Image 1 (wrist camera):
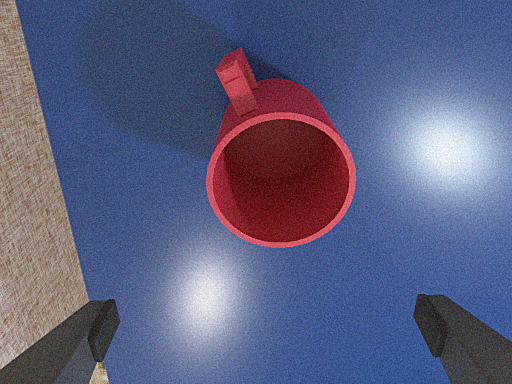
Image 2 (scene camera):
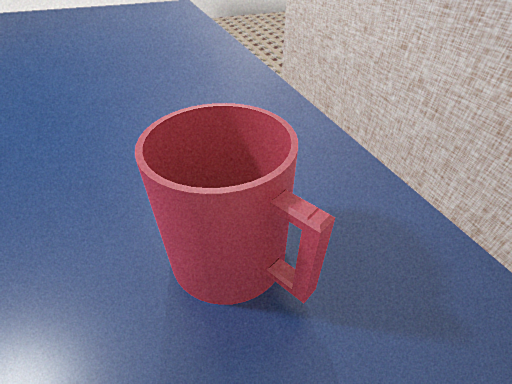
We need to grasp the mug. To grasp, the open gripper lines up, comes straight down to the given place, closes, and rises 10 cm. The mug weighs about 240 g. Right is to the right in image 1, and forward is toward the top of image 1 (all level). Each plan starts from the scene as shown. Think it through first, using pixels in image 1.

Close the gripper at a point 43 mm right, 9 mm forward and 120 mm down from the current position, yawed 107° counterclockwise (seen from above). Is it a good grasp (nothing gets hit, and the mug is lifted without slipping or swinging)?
Open fingertips: [313, 72] and [350, 216]
Their height above the table: 71 mm
Way in: clear.
The fingers overlap it by 25 mm from their tips.
They meet a corner or a slope.
That's too steep for friction to hold.
Answer: No.

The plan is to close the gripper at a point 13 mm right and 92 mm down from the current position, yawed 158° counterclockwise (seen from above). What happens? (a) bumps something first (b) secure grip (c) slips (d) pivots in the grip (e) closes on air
Open fingertips: [202, 155] and [366, 211]
Their height above the table: 99 mm
Way in: clear.
Between the pads: nothing. They close 3 mm short of it.
Answer: e

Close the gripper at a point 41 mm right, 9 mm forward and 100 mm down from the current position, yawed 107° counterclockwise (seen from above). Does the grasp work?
Open fingertips: [316, 78] and [355, 233]
Their height above the table: 91 mm
Way in: clear.
The fingers overlap it by 5 mm from their tips.
They meet a corner or a slope.
That's too steep for friction to hold.
Answer: No.

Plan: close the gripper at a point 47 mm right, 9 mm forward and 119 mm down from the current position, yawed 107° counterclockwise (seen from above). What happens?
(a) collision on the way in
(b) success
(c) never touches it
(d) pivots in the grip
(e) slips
Open fingertips: [321, 72] and [357, 218]
Their height above the table: 73 mm
Way in: clear.
The fingers overlap it by 23 mm from their tips.
They meet a corner or a slope.
That's too steep for friction to hold.
Answer: e

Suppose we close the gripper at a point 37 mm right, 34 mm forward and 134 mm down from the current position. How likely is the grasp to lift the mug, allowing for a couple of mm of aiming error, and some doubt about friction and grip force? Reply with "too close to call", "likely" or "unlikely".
Open fingertips: [244, 106] and [404, 101]
Their height above the table: 58 mm
Way in: a finger hits the mug at [238, 126].
Answer: unlikely
